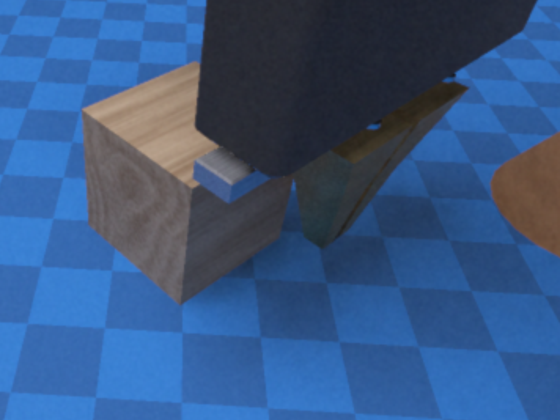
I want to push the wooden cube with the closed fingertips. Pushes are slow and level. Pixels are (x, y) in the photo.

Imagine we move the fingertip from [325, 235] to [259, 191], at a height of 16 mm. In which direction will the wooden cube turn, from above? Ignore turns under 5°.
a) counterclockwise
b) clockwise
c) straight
a
